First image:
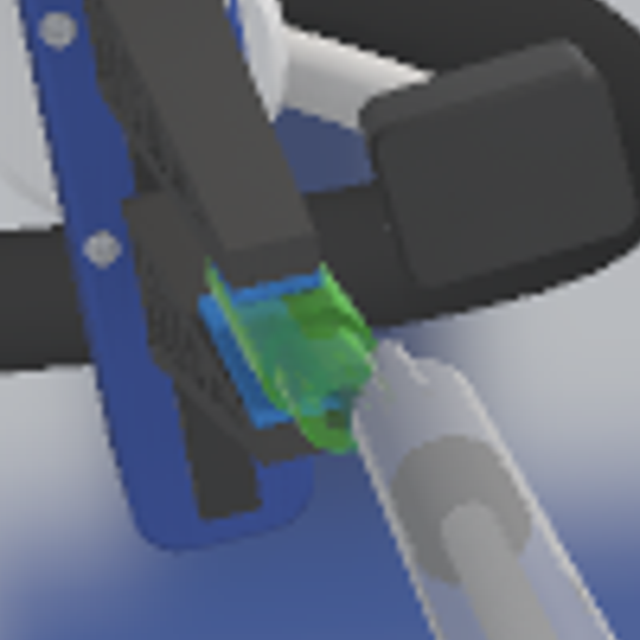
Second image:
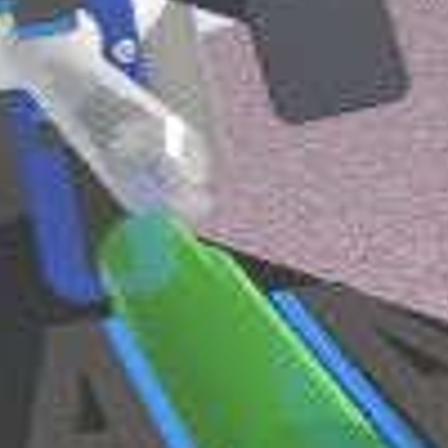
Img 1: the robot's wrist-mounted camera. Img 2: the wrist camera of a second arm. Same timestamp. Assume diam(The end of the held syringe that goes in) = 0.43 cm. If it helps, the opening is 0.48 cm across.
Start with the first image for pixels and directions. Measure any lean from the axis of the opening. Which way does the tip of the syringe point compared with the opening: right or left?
Right
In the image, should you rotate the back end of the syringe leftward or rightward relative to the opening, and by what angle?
Rightward, 5°
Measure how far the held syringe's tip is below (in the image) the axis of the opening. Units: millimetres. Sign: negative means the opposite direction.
-6.0
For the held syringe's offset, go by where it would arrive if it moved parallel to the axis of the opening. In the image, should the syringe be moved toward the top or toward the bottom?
Bottom
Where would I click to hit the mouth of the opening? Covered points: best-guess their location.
(346, 409)
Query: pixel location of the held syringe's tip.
(386, 357)
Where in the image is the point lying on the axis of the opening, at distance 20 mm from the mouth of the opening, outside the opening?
(407, 508)
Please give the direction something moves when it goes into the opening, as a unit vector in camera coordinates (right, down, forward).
[-0.18, -0.34, 0.92]
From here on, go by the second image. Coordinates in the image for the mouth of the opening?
(147, 257)
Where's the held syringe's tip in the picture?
(192, 200)
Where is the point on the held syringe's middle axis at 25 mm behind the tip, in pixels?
(128, 138)
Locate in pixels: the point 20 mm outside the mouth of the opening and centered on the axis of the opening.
(98, 183)
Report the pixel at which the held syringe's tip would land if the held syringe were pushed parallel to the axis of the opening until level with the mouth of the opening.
(199, 208)
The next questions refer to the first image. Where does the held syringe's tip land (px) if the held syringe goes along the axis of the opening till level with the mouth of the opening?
(380, 348)
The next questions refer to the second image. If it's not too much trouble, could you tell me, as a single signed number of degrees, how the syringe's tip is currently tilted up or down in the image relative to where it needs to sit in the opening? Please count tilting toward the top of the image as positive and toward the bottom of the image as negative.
+5°
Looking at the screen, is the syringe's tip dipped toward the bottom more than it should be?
No
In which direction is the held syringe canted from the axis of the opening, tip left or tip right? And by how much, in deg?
1° left
